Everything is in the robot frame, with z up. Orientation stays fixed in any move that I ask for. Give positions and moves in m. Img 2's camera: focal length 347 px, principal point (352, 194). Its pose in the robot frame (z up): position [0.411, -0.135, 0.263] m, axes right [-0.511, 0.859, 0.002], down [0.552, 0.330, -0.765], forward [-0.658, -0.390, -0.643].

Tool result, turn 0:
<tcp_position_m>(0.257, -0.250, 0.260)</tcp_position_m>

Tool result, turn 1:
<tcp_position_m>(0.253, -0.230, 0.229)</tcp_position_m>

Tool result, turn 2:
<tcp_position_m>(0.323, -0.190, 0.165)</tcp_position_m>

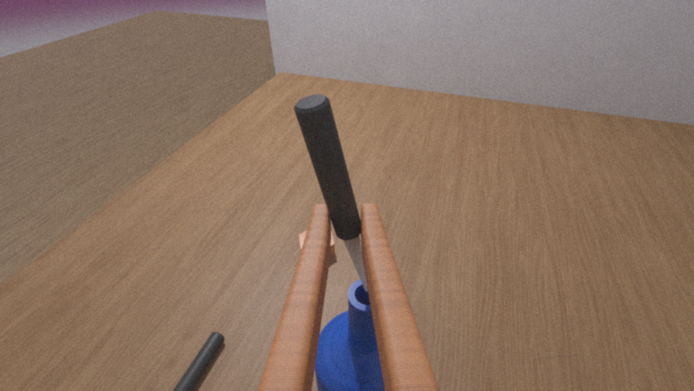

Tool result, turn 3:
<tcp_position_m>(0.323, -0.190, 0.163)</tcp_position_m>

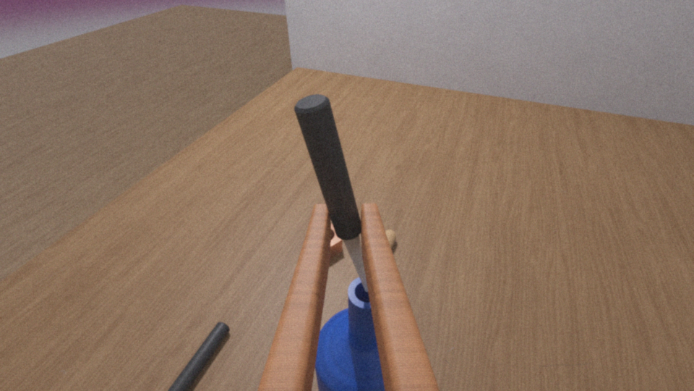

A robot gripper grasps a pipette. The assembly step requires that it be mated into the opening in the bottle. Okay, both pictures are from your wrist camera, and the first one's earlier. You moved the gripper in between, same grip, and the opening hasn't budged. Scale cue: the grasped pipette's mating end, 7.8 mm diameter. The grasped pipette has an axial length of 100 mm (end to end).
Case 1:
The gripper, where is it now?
(0.323, -0.190, 0.163)
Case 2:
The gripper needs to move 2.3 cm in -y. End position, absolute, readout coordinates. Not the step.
(0.323, -0.213, 0.163)
